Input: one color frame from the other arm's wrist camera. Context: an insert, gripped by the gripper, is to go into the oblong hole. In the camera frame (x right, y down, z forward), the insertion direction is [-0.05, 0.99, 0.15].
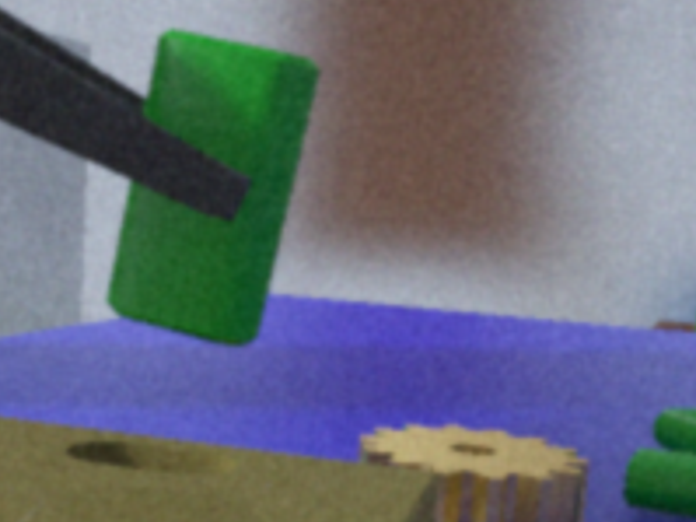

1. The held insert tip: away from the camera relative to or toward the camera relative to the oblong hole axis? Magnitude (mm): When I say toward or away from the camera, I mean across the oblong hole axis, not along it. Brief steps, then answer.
Tip at [179, 326], oblong hole at [150, 457]
Gap along the axis ≈ 15.3 mm
Pushed straight in, it lands at [173, 451]
Its miss has a component of 7.0 px away from the camera
Scale that way ≈ 1.97 px/mm
Offset = 7.0 / 1.97 = 3.6 mm
Answer: 3.6 mm away
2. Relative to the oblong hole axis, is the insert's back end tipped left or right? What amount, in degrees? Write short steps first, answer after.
Tip at [179, 326]
30 mm back along its center line: [234, 75]
If it were straight, that would be at [192, 70]
The difference has a component of 41.8 px right
At about 8.67 px/mm, that's 41.8 / 8.67 = 4.8 mm
Its back end leans asin(4.8 / 30) = 9° that way, so its tip points left
Answer: 9 degrees right
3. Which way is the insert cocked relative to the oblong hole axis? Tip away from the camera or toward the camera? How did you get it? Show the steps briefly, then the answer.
If it were straight, the insert would be seen about 83° from end-on
It's seen about 78° from end-on
Its back end leans 83 - 78 = 5° toward the camera, so its tip points away from the camera
Answer: away
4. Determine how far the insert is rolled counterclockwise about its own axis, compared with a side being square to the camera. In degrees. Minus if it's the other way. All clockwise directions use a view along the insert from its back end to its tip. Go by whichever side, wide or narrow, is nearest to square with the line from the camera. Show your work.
Across its tip, its midline runs from [115, 308] to [245, 345]
Square to the camera, that would run from [111, 311] to [248, 341]
So it's rolled about 16° clockwise
Answer: -16
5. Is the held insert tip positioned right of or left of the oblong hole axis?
right
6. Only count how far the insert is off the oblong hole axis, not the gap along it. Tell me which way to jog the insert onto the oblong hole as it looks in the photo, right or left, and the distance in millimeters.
Left, 2.8 millimeters
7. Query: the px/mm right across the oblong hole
8.4
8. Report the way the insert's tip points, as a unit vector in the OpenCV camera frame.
[-0.21, 0.95, 0.22]
